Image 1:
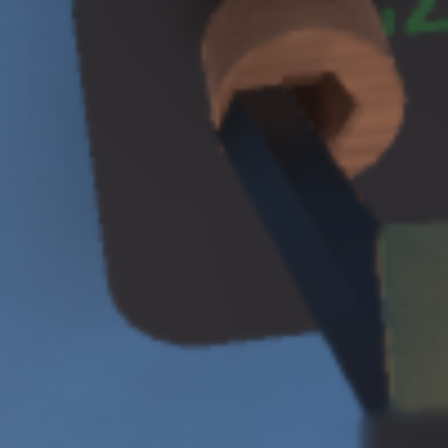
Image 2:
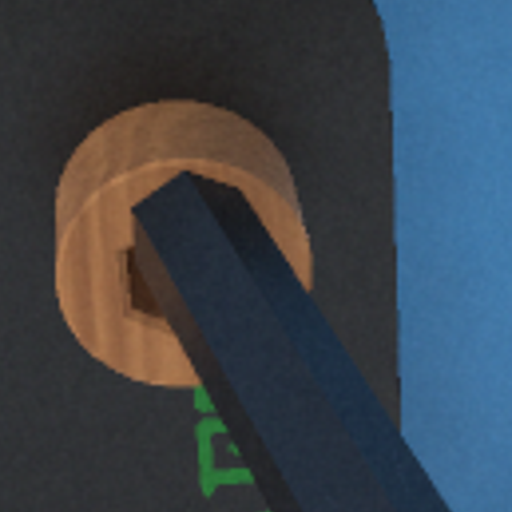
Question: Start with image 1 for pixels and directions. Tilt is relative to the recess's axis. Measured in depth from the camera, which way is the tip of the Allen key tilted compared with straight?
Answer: Away from the camera

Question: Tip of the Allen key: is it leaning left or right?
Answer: Left.

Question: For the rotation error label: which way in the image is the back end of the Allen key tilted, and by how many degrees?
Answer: Right, 7.9°

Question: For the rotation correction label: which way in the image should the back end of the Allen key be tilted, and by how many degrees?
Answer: Left, 7.9°

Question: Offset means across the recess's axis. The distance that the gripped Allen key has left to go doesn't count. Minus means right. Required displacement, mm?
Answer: -5.2 mm
